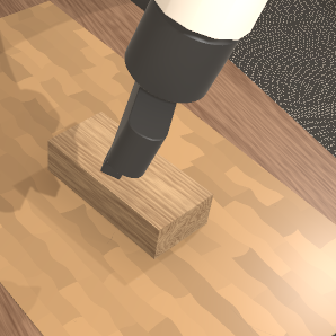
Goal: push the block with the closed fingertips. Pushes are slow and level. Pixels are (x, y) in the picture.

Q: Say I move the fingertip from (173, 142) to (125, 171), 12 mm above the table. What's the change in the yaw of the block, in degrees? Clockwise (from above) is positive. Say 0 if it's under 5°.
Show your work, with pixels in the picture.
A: In the picture, it goes mostly left.
The center of mass is at (126, 181). Projected to the push's height, it's at (125, 185).
The push's line passes above the center of mass.
Pushing left, above the center of mass, turns it counterclockwise.
Answer: -17
